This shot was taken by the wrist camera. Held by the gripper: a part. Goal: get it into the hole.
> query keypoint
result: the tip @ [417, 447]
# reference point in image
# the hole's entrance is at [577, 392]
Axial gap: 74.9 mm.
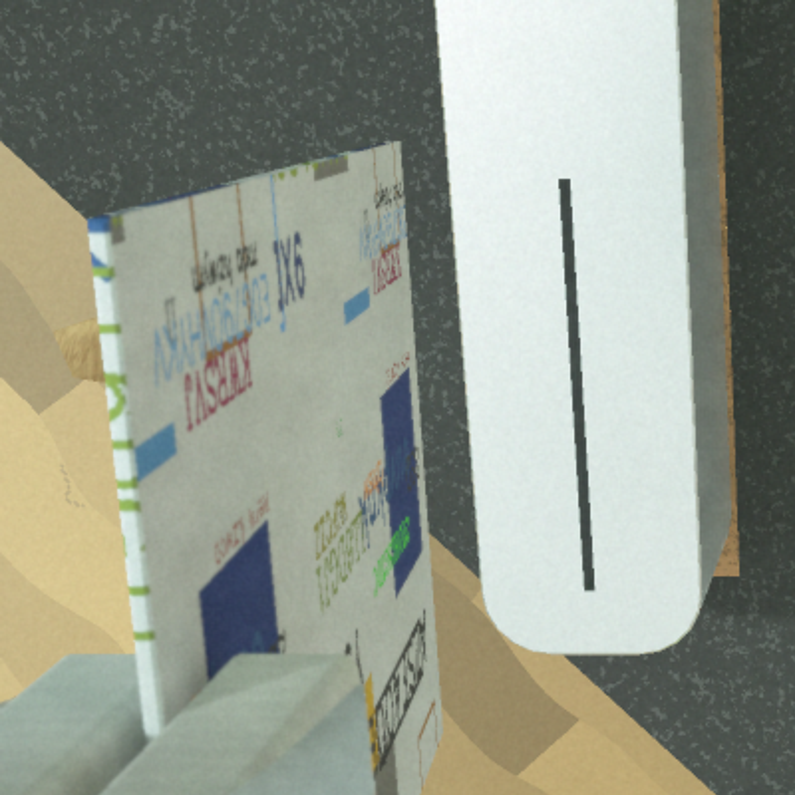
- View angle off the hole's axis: 17 degrees
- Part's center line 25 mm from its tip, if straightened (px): [330, 531]
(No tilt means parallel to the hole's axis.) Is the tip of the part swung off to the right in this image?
No.
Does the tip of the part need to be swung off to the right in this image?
Yes.
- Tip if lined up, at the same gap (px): [424, 581]
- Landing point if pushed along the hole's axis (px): [575, 294]
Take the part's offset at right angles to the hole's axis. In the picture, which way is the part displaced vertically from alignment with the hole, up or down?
Up
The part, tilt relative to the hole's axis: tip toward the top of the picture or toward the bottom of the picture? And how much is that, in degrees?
4 degrees down
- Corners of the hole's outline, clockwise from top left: [558, 186], [570, 186], [594, 585], [583, 585]
